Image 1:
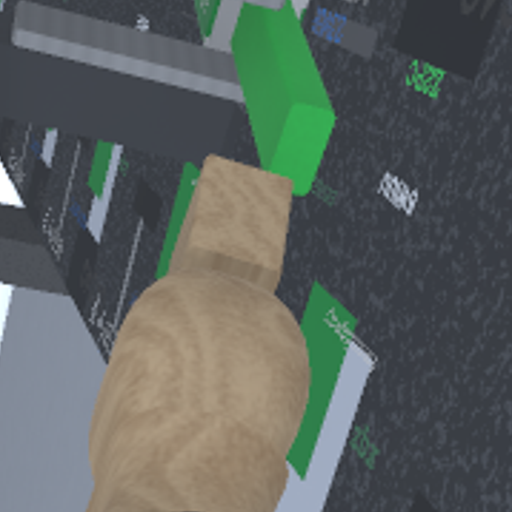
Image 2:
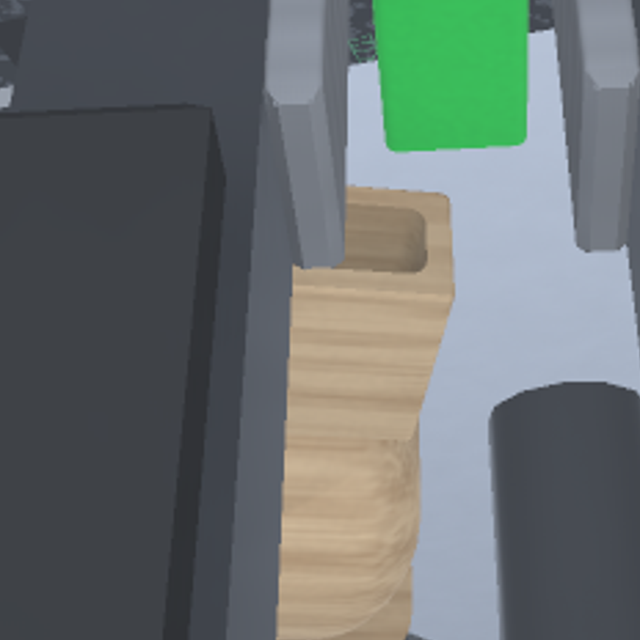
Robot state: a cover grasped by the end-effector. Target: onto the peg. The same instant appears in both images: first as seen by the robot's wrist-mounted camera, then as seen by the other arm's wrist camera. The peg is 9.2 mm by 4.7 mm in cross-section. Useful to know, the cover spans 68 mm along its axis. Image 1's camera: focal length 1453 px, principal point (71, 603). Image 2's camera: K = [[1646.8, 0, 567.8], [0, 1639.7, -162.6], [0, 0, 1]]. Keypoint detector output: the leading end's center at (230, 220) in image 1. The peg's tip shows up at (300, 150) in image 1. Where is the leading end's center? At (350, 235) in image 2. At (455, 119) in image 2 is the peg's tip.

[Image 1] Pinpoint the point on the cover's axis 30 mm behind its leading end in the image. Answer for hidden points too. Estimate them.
(195, 415)
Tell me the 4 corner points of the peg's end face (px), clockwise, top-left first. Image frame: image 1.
(293, 101), (338, 112), (306, 197), (263, 187)
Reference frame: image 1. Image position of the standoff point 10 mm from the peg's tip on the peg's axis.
(312, 190)
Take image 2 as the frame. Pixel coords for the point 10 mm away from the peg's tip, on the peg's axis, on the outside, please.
(459, 205)
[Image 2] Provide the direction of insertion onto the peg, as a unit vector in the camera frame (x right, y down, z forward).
[0.02, -0.72, -0.69]
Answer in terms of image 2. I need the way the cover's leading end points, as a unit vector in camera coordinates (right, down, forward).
[0.23, -0.79, -0.56]
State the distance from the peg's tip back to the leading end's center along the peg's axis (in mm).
4 mm
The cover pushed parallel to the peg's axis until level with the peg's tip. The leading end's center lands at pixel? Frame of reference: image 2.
(345, 196)
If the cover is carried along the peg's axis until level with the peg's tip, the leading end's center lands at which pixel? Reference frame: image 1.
(227, 202)
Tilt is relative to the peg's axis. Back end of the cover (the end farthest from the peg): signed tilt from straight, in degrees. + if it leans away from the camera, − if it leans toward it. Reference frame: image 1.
7°
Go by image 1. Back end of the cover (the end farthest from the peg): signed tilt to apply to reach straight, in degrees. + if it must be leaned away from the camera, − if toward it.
-7°
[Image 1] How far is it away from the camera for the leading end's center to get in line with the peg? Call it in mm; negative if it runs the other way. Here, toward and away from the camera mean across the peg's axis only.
-3
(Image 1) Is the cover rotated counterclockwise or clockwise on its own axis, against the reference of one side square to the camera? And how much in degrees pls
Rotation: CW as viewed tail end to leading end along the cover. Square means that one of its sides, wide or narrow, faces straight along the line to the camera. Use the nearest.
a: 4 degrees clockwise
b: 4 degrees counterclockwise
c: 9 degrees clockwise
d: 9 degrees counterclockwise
c
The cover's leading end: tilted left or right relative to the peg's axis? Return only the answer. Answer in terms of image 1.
Right
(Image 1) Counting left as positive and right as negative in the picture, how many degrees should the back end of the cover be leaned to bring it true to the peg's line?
-13°
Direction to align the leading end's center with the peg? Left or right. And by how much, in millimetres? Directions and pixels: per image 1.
Right, 8 mm
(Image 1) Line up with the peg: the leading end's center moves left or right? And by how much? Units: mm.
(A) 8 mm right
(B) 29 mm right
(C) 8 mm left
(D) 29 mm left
A
